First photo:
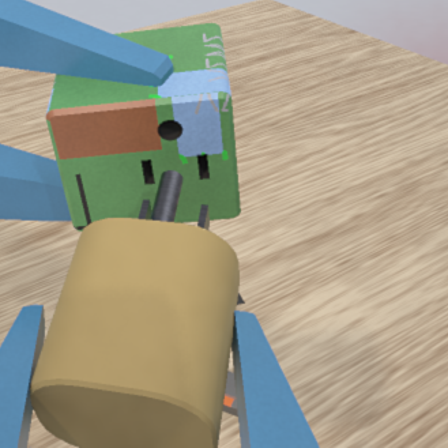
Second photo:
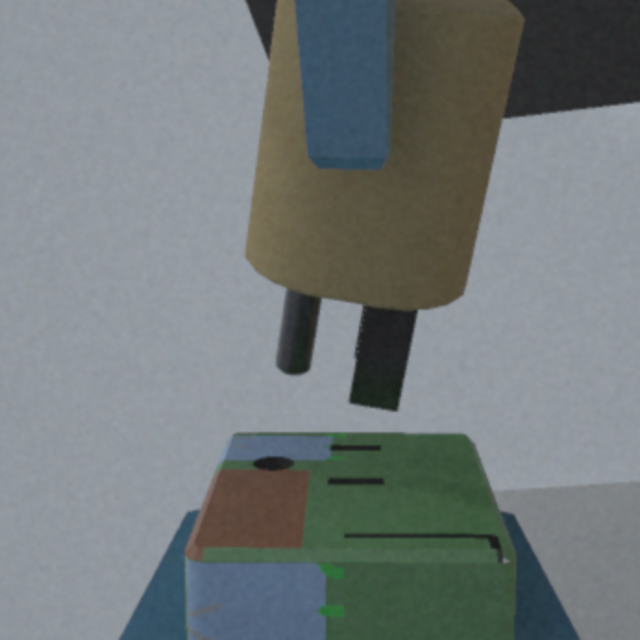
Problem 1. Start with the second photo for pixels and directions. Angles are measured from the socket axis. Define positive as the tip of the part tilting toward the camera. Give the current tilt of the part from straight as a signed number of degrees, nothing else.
-13
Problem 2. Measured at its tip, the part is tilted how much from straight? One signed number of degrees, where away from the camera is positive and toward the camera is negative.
+13°
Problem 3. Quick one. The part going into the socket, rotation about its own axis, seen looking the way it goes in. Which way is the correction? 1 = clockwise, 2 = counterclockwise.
2
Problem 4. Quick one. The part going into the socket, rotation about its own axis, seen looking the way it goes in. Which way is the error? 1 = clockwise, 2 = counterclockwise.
1
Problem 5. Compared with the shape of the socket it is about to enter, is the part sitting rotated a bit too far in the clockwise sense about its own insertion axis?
Yes
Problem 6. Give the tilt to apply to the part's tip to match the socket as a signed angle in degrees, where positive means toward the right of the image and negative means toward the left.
+9°
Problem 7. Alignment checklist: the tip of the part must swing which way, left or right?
right
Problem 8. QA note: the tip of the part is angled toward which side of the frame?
Left
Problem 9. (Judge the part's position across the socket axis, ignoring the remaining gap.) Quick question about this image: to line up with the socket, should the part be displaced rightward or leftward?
It should be displaced leftward.
